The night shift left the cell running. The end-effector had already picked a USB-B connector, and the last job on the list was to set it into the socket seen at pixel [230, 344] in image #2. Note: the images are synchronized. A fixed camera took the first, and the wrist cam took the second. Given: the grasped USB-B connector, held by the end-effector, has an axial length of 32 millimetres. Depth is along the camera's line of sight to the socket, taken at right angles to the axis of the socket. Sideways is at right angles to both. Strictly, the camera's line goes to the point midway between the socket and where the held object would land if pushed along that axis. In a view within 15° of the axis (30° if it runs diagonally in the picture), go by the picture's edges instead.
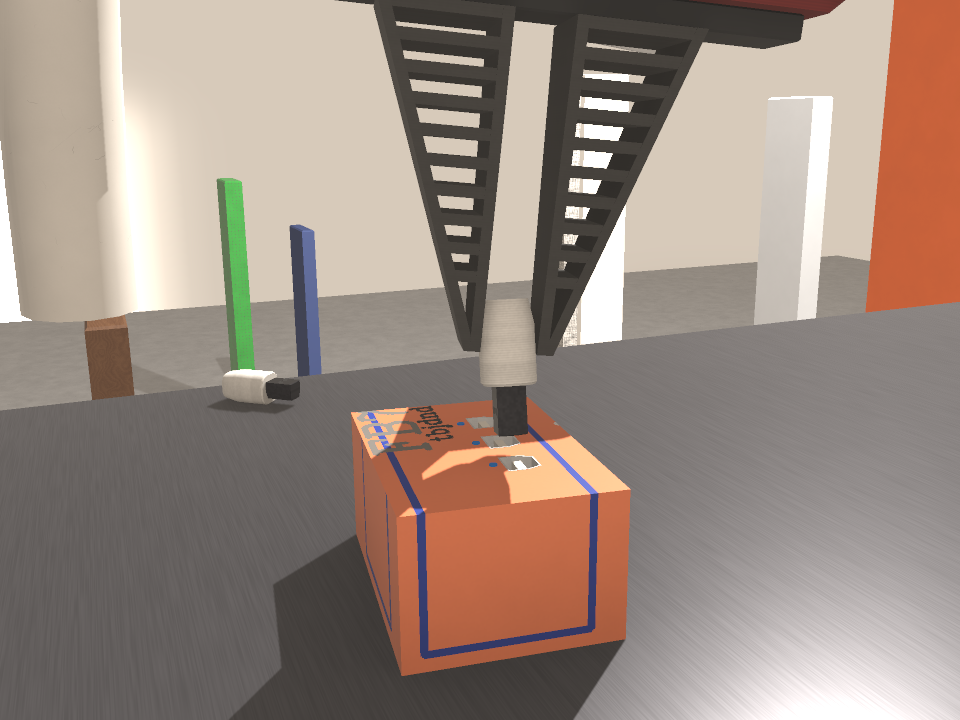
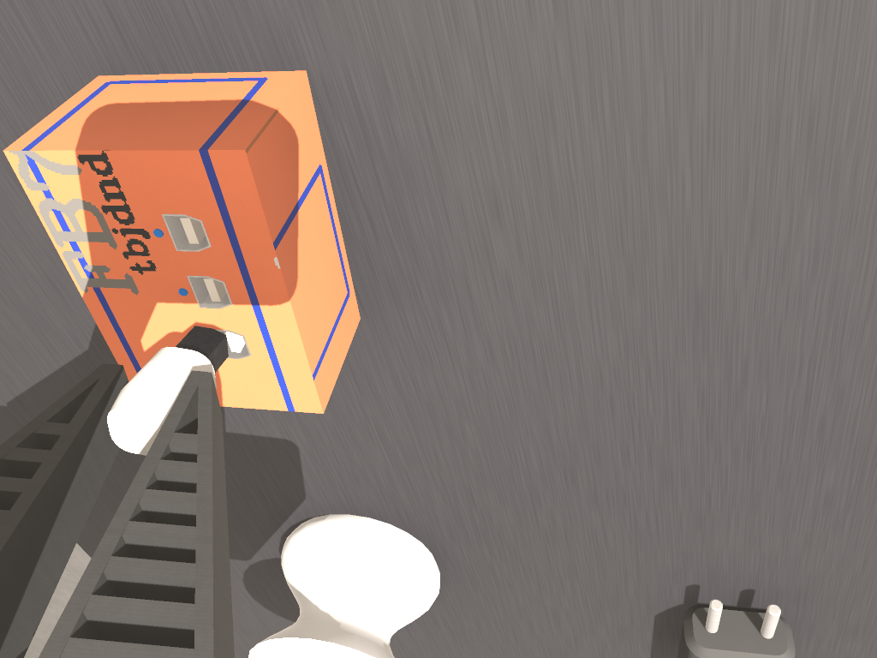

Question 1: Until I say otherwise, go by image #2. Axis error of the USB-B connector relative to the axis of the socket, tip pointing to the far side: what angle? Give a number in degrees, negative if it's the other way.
9
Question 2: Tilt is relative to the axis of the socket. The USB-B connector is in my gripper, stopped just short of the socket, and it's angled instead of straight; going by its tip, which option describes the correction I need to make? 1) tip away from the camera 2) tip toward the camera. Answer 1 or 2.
2
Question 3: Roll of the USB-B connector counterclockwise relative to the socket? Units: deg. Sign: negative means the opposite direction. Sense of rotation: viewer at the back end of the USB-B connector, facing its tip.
-8
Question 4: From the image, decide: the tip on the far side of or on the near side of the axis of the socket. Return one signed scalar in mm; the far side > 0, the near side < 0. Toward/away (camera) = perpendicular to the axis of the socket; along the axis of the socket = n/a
-4.2
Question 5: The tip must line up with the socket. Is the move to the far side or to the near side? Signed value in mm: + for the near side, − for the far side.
-4.2
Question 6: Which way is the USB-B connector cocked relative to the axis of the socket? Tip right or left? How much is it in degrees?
6° right
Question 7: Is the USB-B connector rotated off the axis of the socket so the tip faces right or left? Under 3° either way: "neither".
Right
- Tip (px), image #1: (511, 433)
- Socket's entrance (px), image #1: (520, 462)
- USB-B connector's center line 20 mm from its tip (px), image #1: (507, 350)
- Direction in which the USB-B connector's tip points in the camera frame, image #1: [0.05, 1.00, 0.05]
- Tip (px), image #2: (212, 342)
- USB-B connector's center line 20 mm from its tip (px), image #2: (168, 394)
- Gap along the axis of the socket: 5.4 mm
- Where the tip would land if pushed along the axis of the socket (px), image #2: (222, 326)
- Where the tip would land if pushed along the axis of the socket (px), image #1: (511, 454)
